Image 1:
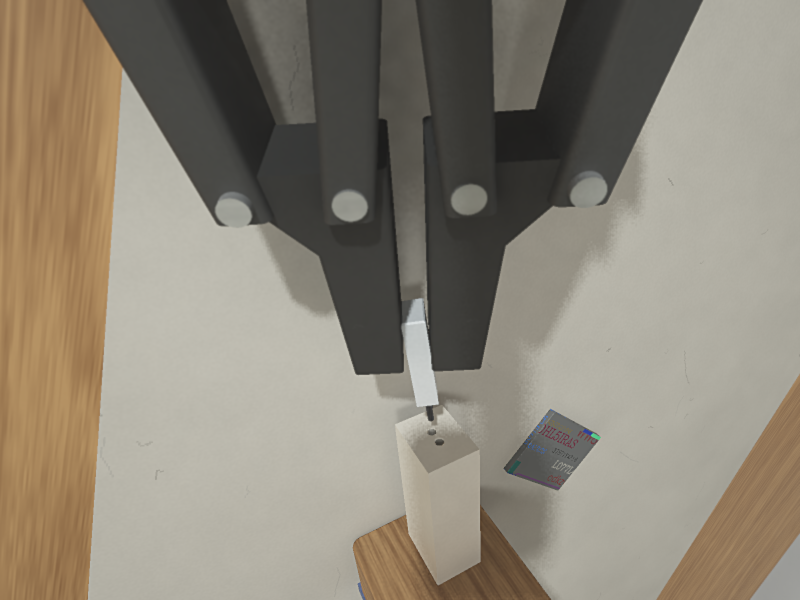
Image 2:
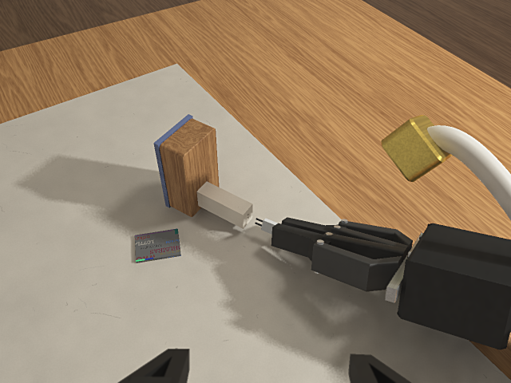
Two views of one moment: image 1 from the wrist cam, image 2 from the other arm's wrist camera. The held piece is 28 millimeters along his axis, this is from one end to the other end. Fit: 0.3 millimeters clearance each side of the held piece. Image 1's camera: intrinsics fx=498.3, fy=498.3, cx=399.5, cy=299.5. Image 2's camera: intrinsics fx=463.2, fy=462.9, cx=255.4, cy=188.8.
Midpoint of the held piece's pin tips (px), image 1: (430, 413)
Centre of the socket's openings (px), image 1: (435, 436)
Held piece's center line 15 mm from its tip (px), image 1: (421, 361)
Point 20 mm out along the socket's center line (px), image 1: (430, 366)
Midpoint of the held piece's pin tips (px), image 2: (255, 220)
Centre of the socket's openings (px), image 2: (247, 216)
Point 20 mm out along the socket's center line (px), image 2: (271, 228)
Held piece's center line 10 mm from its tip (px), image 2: (267, 225)
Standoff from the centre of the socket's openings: 6.5 mm
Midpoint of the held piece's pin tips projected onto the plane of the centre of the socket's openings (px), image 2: (248, 217)
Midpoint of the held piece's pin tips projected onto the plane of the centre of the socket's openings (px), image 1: (432, 434)
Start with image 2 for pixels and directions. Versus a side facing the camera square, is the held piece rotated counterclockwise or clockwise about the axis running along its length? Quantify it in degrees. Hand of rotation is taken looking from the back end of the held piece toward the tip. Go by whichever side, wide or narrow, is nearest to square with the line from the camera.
Can't tell exactly from this view: probably between 18° clockwise and 52° counterclockwise. A closer look or another angle would help.
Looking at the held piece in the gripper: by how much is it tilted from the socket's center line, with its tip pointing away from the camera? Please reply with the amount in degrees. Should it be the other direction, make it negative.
-2
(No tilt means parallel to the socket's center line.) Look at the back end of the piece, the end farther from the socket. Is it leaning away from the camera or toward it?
Away
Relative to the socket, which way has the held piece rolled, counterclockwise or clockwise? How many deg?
26° clockwise
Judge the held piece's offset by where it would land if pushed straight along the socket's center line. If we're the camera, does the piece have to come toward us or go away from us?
toward us
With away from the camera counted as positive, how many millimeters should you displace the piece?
-1.0 mm
